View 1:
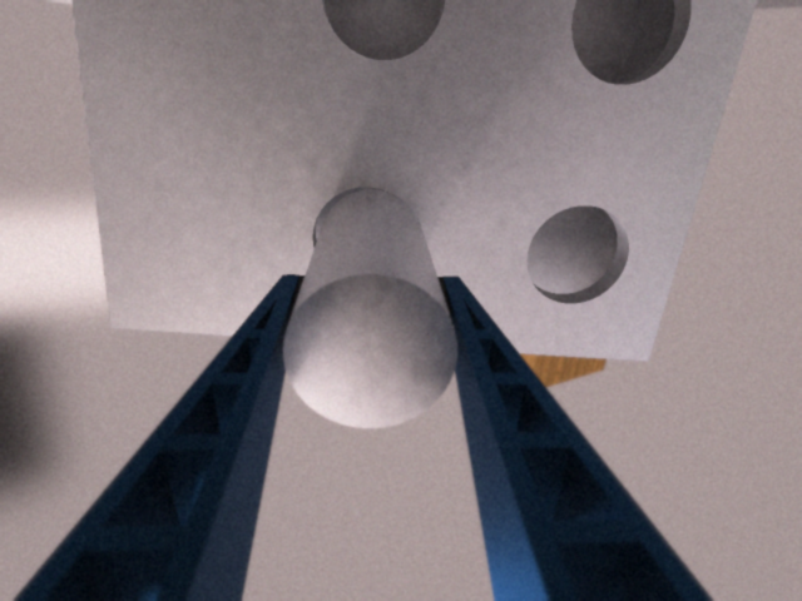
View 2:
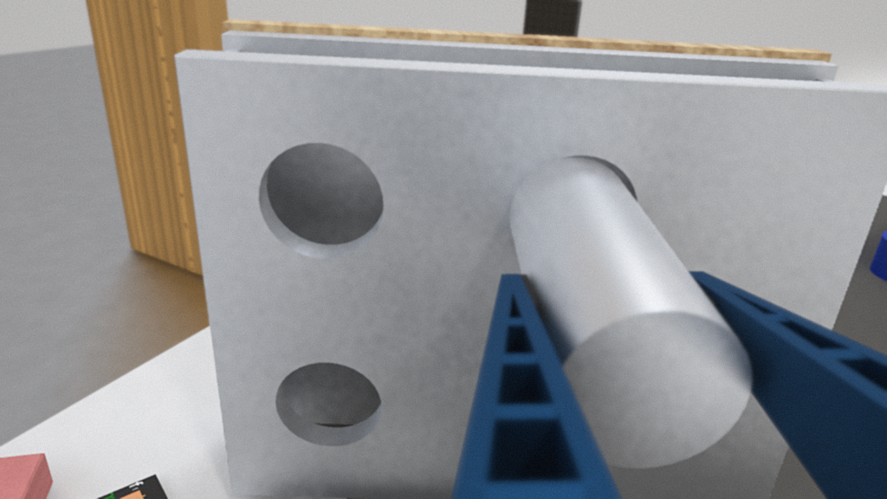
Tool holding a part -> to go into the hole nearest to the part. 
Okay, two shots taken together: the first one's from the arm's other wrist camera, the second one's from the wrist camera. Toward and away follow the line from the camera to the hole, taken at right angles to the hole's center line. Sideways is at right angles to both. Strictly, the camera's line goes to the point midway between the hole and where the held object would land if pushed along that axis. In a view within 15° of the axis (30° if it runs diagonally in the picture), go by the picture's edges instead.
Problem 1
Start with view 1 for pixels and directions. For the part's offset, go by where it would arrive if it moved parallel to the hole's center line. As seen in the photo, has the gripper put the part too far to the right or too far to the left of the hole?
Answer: It has put it too far to the right.
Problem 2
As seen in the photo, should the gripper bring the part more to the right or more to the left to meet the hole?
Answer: It should bring it more to the left.
